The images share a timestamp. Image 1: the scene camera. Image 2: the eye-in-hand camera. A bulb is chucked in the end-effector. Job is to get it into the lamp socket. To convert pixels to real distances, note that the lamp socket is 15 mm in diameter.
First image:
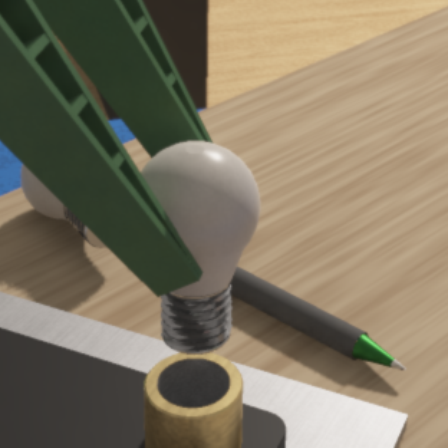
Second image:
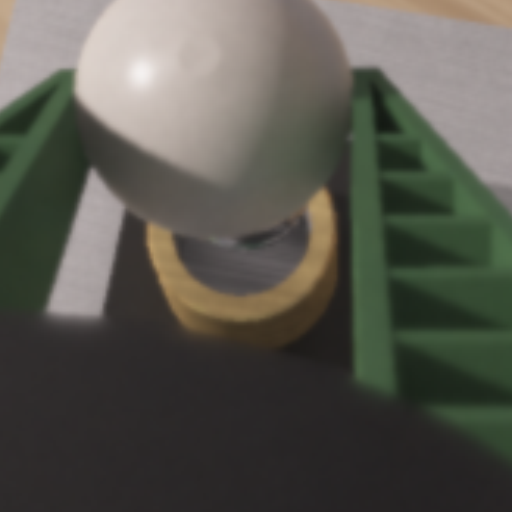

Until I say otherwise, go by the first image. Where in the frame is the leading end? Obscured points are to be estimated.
(196, 334)
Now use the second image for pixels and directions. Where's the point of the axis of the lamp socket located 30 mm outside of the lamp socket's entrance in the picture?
(223, 143)
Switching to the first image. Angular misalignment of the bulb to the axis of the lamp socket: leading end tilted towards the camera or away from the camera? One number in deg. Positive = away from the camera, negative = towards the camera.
-2
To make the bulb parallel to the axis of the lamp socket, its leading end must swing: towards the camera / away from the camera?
Away
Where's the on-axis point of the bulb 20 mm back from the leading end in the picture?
(195, 248)
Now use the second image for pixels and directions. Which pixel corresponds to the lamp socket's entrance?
(241, 227)
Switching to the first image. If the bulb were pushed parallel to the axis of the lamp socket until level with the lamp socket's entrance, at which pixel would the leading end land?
(196, 386)
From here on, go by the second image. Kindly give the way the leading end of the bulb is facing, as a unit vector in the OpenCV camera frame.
[0.06, 0.31, 0.95]
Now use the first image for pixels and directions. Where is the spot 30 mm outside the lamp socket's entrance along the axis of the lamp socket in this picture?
(194, 261)
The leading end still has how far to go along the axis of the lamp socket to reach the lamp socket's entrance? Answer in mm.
13.3 mm
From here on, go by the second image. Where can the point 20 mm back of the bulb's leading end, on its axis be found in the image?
(225, 129)
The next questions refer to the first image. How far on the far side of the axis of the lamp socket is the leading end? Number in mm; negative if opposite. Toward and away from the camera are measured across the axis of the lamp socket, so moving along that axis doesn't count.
-1.3
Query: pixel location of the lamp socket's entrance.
(193, 382)
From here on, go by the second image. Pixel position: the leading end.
(245, 185)
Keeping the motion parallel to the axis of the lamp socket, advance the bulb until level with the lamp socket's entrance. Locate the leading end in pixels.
(252, 220)
